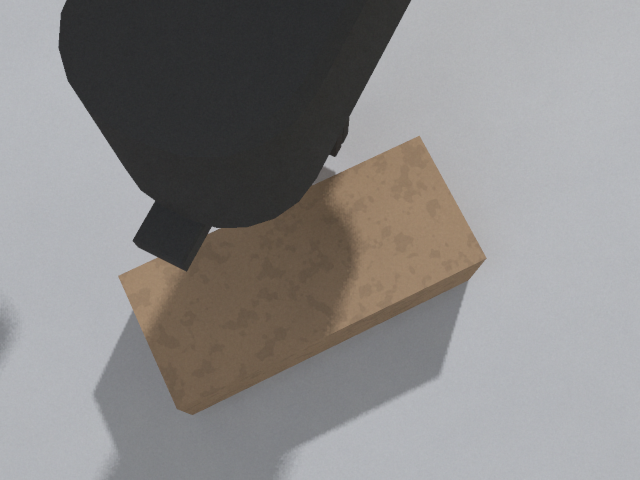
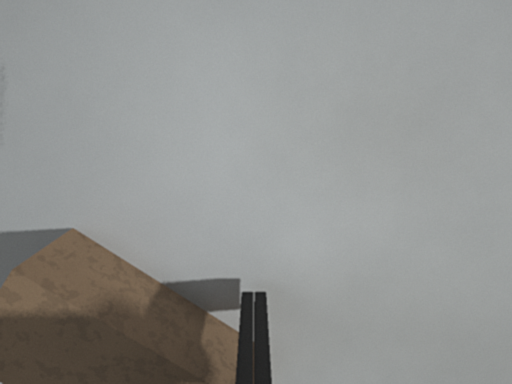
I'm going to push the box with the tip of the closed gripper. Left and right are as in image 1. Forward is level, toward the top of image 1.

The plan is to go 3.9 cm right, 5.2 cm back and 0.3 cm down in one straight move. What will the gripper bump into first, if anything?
The box
